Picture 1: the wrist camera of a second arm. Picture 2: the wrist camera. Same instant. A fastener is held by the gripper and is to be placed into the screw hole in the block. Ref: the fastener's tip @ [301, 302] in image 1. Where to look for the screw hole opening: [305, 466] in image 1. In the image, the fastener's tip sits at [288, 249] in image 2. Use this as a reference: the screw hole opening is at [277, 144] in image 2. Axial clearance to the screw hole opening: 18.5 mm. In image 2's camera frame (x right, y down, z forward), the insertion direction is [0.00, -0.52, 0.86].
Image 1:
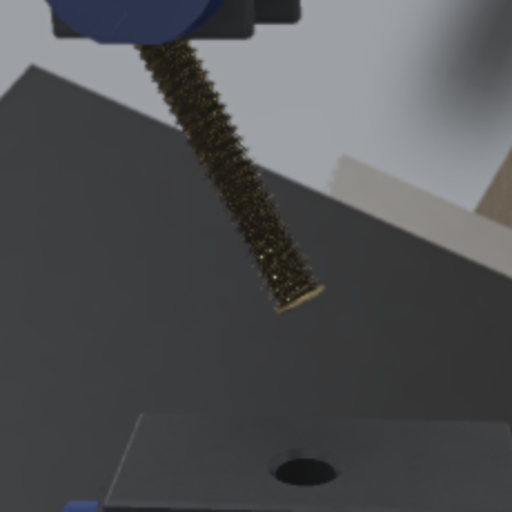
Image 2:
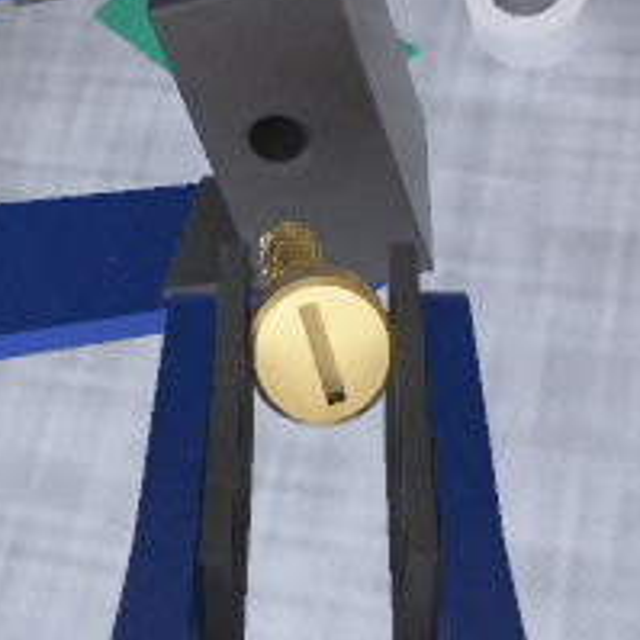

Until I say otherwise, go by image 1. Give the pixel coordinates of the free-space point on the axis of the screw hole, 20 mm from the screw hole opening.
[306, 296]
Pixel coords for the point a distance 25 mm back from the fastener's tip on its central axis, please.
[189, 93]
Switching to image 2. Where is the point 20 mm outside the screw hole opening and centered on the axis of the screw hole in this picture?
[268, 268]
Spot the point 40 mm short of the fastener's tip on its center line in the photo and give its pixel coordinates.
[317, 338]
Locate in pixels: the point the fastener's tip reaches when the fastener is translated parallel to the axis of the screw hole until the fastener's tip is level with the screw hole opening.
[294, 135]
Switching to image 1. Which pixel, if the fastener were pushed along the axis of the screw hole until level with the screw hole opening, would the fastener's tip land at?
[301, 456]
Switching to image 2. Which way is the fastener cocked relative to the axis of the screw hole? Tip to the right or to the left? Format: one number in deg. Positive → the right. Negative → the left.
-4
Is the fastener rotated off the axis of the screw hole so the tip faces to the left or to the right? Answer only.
Left
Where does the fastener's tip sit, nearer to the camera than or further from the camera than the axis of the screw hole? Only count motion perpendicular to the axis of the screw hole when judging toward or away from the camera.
Nearer
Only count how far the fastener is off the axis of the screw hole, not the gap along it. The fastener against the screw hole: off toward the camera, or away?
toward the camera
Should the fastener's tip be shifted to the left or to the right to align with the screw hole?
Left
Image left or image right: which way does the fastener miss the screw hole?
Image right
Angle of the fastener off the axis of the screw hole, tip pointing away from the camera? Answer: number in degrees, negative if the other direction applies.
33
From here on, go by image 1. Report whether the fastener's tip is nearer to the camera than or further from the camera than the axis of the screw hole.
Further
